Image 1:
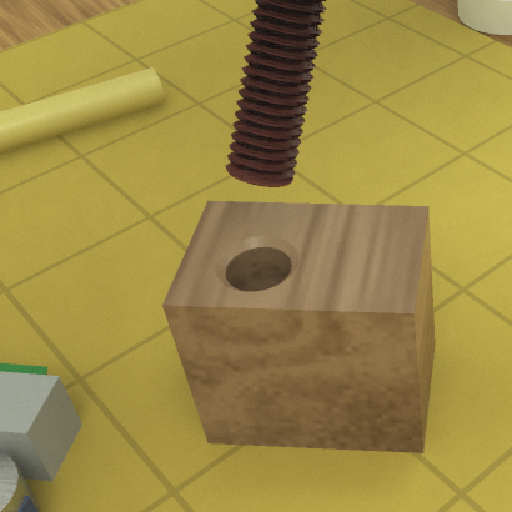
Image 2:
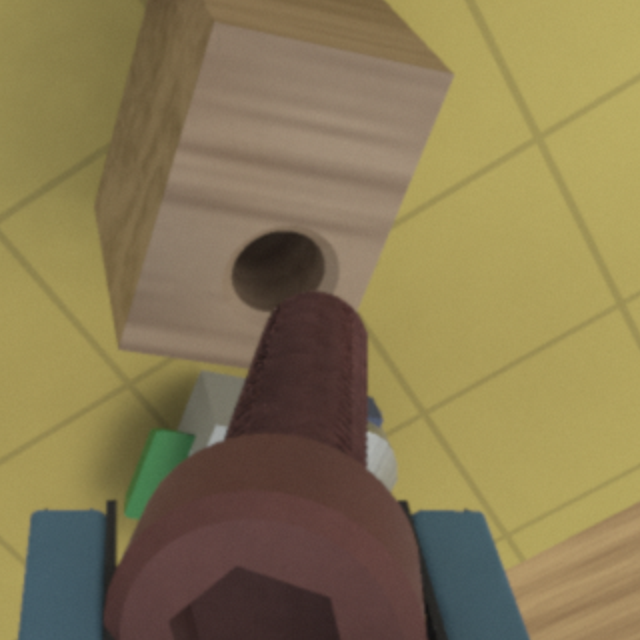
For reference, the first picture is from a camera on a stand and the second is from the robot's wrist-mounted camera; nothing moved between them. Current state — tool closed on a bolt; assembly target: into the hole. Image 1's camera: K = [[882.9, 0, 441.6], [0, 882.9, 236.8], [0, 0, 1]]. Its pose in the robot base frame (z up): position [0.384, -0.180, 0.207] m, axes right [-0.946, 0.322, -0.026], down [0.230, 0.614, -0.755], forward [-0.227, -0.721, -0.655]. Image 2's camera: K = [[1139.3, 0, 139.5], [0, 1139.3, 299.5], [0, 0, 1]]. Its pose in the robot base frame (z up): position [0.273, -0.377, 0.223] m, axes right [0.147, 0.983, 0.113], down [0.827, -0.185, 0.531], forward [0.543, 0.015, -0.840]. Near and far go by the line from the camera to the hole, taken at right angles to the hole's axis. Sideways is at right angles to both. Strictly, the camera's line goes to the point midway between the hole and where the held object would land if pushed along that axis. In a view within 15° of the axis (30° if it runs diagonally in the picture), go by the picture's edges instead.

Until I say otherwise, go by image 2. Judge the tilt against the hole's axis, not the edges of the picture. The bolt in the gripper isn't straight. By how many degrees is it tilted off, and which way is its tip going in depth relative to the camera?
24.4°, tip away from the camera
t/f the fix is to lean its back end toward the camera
false
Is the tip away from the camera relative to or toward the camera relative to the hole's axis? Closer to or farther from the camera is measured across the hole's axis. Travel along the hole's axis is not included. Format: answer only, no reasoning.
Toward
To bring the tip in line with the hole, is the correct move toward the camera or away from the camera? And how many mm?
5 mm away
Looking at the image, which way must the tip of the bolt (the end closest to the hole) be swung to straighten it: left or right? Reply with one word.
left
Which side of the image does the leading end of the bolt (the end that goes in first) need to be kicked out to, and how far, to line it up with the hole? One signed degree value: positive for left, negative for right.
8.5°
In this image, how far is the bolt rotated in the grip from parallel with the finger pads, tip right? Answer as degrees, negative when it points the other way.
11.6
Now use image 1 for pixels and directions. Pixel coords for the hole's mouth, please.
(257, 262)
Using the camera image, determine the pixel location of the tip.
(259, 175)
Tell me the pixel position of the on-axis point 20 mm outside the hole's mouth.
(243, 200)
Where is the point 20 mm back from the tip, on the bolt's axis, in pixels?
(274, 92)
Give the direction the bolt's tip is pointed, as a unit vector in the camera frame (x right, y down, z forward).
[-0.24, 0.91, 0.33]
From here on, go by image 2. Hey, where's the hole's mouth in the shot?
(280, 278)
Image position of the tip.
(314, 340)
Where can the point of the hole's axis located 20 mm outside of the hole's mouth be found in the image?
(308, 343)
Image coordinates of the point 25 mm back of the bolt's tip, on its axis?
(305, 390)
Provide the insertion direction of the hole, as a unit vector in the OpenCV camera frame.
[-0.11, -0.53, 0.84]
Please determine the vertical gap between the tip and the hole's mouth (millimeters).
26
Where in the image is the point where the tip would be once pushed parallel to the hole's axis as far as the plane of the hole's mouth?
(277, 254)
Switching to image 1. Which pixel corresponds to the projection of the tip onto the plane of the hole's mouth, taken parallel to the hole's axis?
(276, 258)
